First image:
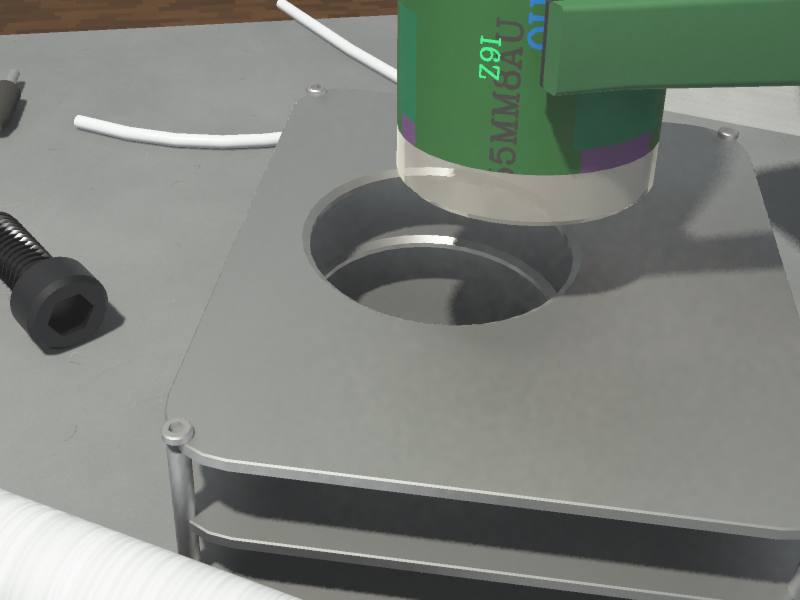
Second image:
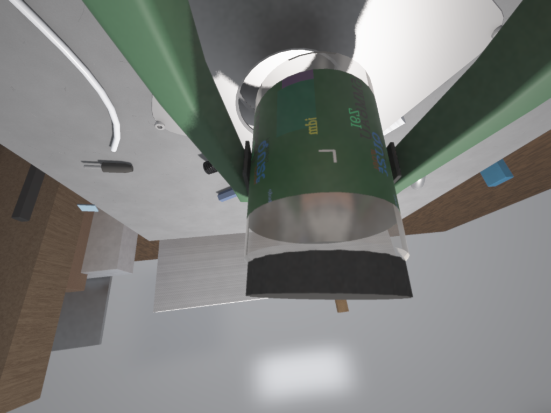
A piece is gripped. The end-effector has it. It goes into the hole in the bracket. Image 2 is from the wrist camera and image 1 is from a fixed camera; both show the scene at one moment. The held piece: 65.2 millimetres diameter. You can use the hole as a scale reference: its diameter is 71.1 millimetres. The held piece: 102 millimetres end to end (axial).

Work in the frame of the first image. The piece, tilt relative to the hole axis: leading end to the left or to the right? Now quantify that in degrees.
Right, 4 deg
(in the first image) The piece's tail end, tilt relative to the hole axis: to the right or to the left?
Left
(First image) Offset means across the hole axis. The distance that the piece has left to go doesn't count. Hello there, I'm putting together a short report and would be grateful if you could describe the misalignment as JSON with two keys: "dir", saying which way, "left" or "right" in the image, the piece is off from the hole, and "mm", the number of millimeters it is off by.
{"dir": "right", "mm": 19.2}
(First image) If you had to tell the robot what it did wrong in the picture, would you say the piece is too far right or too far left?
I'd say it's too far right.
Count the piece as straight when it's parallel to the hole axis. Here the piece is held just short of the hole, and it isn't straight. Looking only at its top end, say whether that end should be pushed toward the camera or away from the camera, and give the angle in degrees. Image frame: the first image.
Toward the camera, 7°
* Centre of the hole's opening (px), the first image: (442, 238)
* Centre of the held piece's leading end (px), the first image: (523, 173)
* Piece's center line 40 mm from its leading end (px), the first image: (534, 17)
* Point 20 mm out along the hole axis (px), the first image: (448, 173)
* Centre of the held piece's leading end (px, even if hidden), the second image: (312, 107)
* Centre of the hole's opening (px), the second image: (290, 105)
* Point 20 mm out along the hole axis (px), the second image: (295, 127)
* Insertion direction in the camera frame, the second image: [-0.12, -0.91, 0.40]
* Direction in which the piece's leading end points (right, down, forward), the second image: [0.02, -0.92, 0.40]
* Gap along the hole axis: 22.0 mm
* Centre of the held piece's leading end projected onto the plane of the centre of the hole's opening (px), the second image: (305, 81)
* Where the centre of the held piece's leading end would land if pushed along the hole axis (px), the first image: (513, 244)
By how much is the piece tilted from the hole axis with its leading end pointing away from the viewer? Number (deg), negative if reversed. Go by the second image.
2
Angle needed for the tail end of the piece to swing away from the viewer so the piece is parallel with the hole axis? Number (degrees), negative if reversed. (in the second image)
2
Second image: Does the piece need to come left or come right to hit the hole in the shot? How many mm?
Left, 12.5 mm
